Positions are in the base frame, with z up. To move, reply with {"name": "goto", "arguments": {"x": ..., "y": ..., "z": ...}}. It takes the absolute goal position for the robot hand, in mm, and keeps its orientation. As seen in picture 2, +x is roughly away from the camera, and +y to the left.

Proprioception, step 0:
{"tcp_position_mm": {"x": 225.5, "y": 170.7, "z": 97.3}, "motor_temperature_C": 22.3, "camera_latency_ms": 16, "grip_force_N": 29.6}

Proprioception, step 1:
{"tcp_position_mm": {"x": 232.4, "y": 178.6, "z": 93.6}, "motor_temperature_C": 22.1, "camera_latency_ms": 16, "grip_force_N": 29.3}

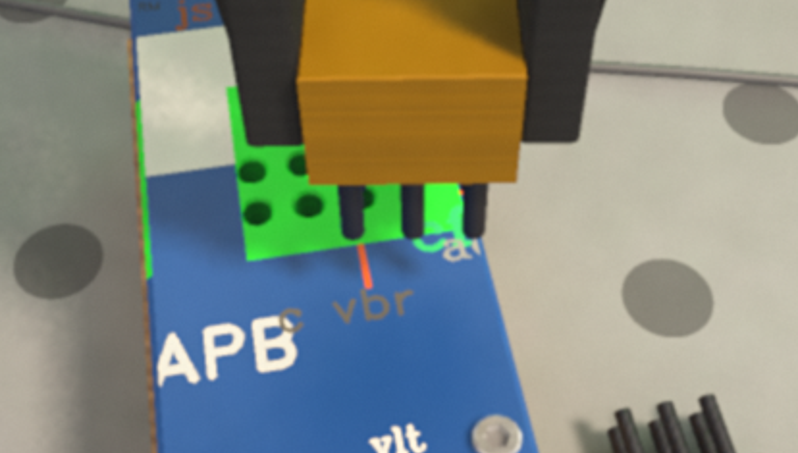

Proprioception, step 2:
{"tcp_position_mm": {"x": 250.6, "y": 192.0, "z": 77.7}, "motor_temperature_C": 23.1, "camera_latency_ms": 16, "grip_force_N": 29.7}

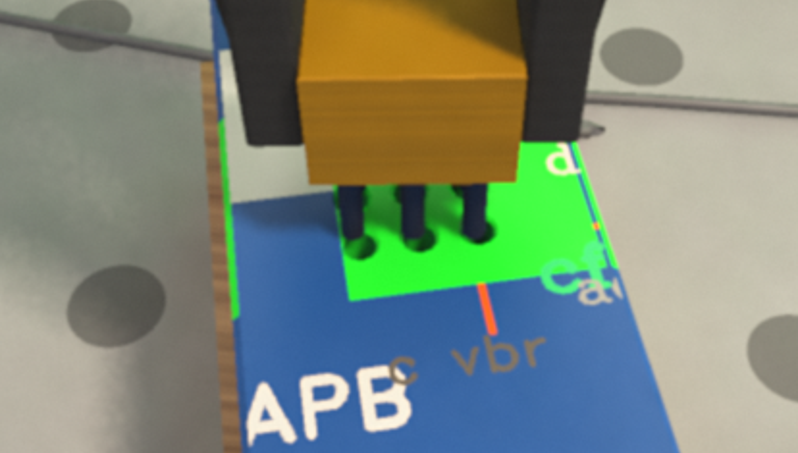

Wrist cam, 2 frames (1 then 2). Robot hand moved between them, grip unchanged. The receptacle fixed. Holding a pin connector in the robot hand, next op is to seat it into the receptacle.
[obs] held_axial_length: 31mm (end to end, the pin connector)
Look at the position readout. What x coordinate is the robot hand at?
250.6 mm

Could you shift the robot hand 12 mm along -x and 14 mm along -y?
{"name": "goto", "arguments": {"x": 238.6, "y": 178.0, "z": 77.7}}

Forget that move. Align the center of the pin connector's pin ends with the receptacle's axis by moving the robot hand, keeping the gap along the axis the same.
{"name": "goto", "arguments": {"x": 250.2, "y": 191.9, "z": 77.7}}

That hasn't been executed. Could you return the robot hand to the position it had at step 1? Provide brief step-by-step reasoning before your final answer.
Now at {"x": 250.6, "y": 192.0, "z": 77.7}
Move by {"x": -18.2, "y": -13.4, "z": 15.9}
x: 250.6 - 18.2 = 232.4
y: 192.0 - 13.4 = 178.6
z: 77.7 + 15.9 = 93.6
Final answer: {"name": "goto", "arguments": {"x": 232.4, "y": 178.6, "z": 93.6}}
